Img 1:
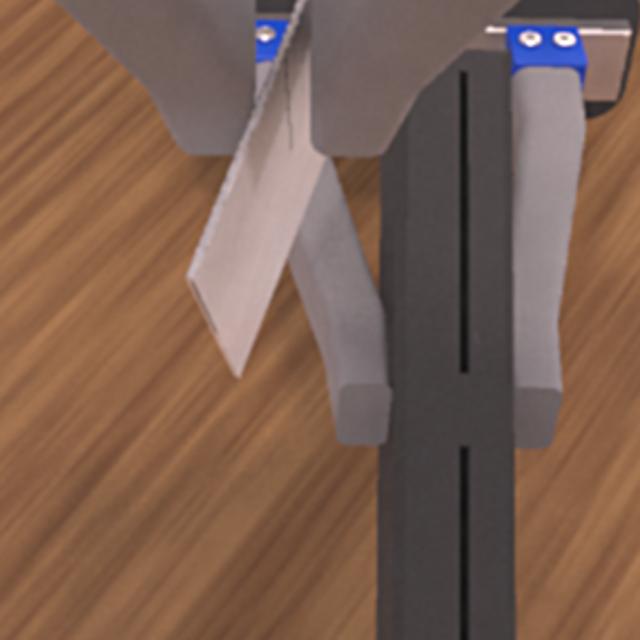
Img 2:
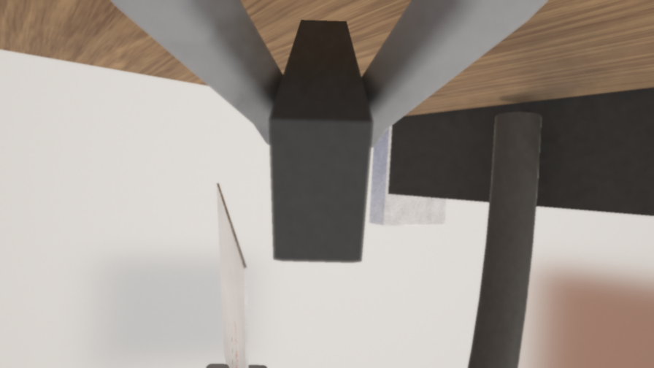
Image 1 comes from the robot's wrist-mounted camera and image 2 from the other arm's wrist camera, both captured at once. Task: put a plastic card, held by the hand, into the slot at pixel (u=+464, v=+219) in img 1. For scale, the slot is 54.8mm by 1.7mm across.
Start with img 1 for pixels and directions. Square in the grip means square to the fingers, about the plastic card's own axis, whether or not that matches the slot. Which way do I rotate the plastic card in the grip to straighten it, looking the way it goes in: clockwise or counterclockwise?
counterclockwise

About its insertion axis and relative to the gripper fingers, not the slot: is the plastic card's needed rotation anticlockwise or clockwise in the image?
anticlockwise

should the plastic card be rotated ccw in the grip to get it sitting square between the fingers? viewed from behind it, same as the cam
yes

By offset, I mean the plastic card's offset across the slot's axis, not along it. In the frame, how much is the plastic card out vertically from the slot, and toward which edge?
4 mm, toward the bottom edge

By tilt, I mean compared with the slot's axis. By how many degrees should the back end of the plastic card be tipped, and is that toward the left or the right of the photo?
2°, toward the right.

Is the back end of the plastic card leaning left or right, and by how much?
Left, 2°

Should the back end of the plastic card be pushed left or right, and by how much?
Right, 2°

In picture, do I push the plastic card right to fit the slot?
Yes

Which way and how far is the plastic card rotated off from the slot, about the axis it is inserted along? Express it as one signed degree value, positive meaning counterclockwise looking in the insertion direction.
-20°

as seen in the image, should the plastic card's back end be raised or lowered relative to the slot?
it should be lowered.

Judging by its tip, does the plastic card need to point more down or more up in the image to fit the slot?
up
